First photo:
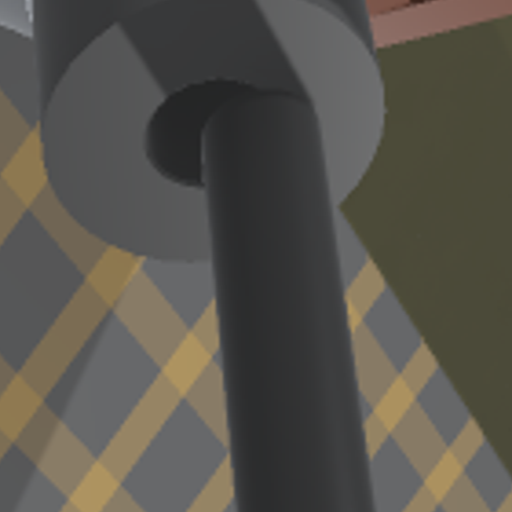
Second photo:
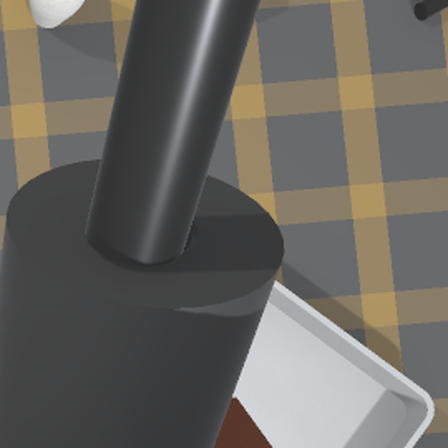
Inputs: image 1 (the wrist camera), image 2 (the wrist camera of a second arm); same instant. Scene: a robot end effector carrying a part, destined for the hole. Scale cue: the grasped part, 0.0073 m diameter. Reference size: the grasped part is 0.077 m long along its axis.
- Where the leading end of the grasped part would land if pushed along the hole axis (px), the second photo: [132, 245]
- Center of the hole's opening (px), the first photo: [212, 134]
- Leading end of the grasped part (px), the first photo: [260, 138]
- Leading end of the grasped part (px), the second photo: [134, 238]
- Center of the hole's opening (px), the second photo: [142, 226]
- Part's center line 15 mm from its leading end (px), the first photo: [281, 313]
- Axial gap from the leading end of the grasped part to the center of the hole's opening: 0.6 mm
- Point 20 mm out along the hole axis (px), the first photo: [245, 377]

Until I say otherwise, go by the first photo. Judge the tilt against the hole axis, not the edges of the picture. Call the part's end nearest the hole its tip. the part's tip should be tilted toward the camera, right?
yes

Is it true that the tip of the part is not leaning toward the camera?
Yes
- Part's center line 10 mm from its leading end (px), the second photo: [168, 109]
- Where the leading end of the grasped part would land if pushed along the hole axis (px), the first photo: [259, 132]

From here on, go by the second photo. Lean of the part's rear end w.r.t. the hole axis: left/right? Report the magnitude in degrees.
1 degree right

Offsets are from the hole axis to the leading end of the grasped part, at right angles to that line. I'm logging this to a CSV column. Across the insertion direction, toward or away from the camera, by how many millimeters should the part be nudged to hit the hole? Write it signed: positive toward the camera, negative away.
-2.9

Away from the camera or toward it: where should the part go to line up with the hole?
Away from it
